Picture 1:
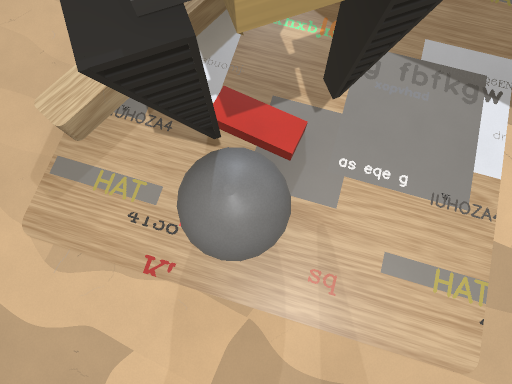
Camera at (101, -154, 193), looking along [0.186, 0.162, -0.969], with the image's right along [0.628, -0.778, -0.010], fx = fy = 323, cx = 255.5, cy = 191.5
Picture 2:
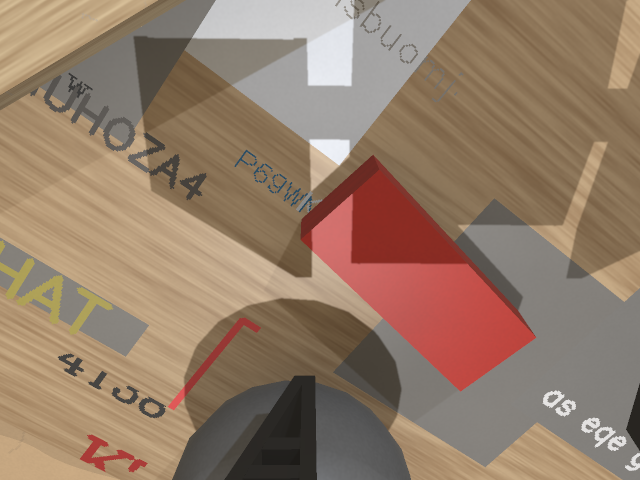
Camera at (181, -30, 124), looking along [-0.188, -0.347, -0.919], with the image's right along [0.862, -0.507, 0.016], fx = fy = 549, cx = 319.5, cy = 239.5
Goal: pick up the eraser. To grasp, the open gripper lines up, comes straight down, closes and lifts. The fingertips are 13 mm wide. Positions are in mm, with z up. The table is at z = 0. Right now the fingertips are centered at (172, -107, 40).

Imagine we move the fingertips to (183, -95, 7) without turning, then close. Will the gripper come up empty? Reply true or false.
true

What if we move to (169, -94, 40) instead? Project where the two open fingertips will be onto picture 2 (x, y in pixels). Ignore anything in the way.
(266, 360) and (598, 360)
